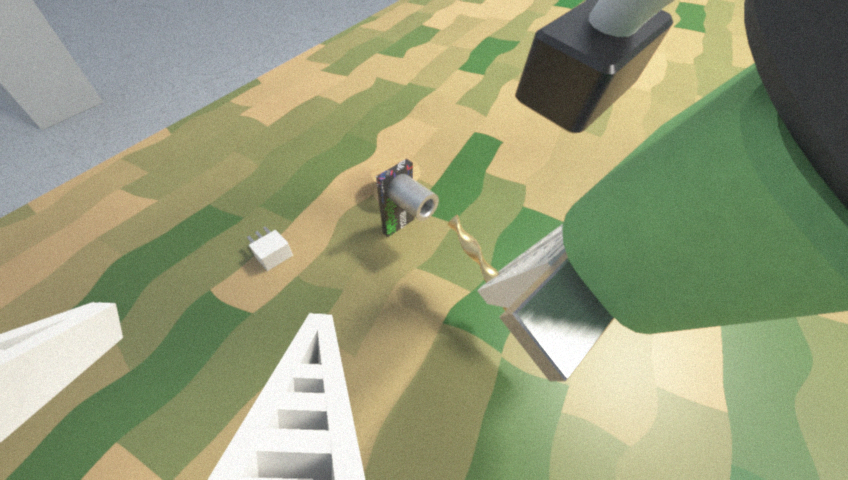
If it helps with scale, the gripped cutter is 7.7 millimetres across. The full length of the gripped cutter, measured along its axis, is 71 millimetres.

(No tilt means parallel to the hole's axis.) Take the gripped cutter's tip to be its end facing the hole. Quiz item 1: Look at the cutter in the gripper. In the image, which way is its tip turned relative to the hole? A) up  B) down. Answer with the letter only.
A
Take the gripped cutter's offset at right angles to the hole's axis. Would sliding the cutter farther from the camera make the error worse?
No
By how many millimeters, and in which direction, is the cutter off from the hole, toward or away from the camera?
3.8 mm toward the camera
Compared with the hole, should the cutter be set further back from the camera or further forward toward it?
Further back
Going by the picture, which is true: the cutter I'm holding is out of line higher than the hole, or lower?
higher
